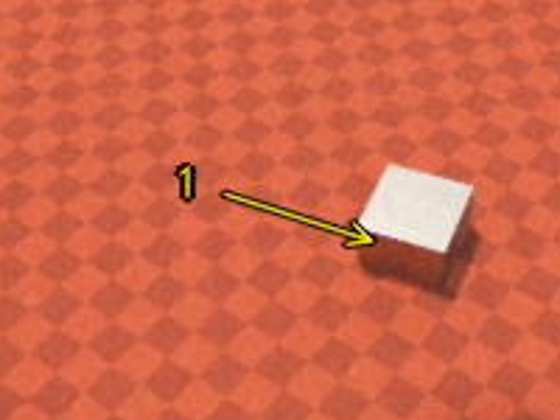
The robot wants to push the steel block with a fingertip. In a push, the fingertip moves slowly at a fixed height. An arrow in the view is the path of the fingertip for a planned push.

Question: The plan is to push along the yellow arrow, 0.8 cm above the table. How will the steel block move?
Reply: It slides, and turns counterclockwise by about 15° (seen from above).
